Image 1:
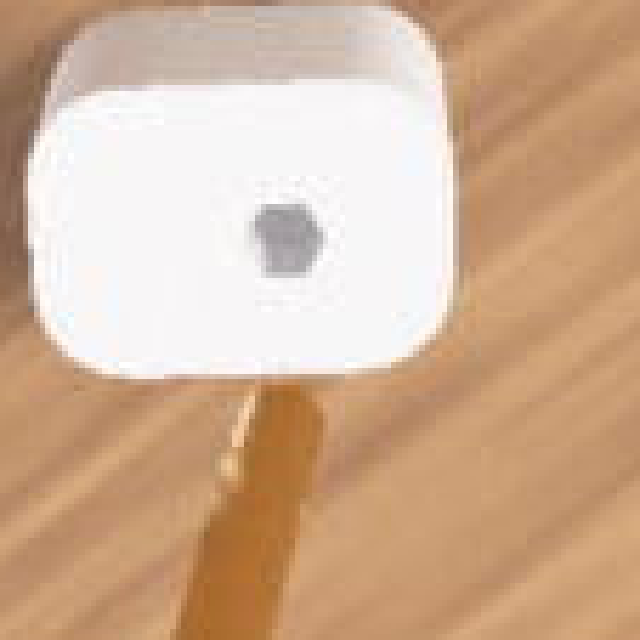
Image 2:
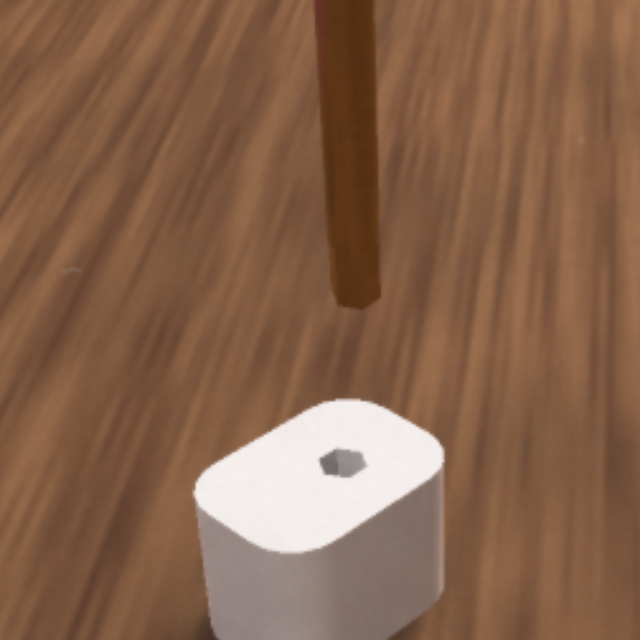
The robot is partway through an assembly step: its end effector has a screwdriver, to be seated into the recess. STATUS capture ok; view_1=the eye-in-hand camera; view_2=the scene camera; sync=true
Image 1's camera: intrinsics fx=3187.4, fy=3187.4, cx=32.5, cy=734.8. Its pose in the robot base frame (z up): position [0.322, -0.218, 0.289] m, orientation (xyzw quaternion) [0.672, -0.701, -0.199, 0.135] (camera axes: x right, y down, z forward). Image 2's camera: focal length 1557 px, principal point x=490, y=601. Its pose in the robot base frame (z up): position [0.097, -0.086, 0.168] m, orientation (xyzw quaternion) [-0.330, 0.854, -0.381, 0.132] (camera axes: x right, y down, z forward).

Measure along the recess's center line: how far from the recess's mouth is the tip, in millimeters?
30.4 mm
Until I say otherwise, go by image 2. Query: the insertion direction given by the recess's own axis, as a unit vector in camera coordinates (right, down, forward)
[-0.03, 0.74, 0.67]
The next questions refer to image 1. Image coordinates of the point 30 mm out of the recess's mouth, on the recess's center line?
x=280, y=365
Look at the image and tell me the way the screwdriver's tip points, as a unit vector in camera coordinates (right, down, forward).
[0.20, -0.57, 0.80]
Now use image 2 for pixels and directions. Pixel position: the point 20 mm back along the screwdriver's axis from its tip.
x=351, y=173
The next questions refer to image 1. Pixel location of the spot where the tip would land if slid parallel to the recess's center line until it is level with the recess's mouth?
x=286, y=284
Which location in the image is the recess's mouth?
x=284, y=240
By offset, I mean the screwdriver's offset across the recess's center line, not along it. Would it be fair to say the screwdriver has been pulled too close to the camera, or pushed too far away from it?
pushed
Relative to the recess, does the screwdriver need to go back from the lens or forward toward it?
Forward toward the lens, 4.0 mm.
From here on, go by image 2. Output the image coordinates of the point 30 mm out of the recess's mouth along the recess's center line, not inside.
x=334, y=287
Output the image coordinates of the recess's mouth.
x=342, y=462
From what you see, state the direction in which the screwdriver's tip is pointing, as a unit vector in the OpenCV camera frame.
[-0.04, 0.60, 0.80]
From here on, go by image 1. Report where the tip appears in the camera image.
x=283, y=415
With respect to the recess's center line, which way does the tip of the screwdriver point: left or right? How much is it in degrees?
7 deg right
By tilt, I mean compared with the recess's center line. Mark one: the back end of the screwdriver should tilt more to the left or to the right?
right
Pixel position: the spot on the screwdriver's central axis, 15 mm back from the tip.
x=256, y=514
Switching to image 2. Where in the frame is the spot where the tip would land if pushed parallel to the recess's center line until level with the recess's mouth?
x=362, y=474
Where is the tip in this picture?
x=355, y=295
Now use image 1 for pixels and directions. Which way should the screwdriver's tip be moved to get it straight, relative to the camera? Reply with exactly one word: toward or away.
away
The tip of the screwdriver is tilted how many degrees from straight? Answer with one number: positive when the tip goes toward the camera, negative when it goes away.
+8°
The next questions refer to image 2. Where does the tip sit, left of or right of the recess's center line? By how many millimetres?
2.8 mm right
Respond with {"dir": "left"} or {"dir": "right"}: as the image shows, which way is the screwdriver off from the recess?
{"dir": "right"}
